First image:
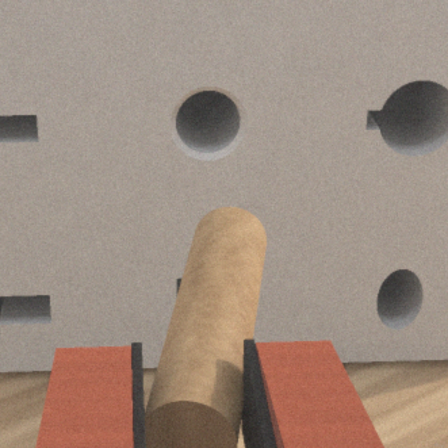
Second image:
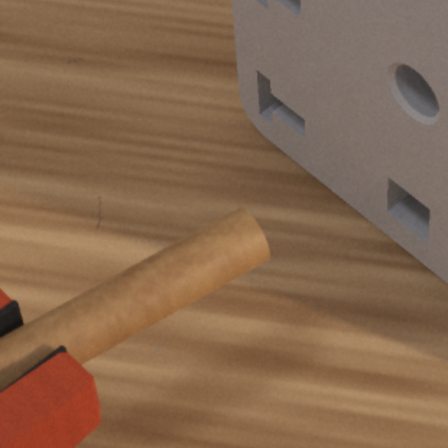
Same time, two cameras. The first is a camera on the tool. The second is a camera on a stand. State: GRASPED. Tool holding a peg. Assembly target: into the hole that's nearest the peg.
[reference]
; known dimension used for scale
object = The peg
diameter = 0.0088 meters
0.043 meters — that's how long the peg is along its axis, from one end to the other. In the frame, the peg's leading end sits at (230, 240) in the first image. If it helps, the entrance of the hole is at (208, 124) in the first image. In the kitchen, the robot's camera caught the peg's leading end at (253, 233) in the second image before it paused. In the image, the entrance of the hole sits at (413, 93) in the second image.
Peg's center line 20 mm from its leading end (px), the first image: (213, 318)
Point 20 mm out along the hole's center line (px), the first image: (219, 174)
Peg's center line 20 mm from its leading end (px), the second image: (136, 298)
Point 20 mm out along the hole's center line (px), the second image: (318, 166)
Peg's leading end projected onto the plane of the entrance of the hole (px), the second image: (414, 109)
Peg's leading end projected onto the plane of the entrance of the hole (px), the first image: (210, 145)
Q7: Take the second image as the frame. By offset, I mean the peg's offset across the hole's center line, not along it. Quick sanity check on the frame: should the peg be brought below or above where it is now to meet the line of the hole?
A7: Above
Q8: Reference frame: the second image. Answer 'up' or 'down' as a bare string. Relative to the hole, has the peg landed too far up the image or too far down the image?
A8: down
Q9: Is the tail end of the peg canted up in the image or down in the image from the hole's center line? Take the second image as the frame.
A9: Up
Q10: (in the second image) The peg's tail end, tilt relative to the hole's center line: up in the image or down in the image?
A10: Up
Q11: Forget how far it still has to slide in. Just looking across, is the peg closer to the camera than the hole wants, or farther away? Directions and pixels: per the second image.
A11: farther away
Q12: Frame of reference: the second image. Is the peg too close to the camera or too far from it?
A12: Too far
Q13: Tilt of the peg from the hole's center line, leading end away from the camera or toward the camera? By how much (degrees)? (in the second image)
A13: 5° toward
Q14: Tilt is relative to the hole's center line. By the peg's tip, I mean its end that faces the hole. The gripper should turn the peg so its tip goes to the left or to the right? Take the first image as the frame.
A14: So the tip goes to the left.
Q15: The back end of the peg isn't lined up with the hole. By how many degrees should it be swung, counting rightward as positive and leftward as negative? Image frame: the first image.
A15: +10°
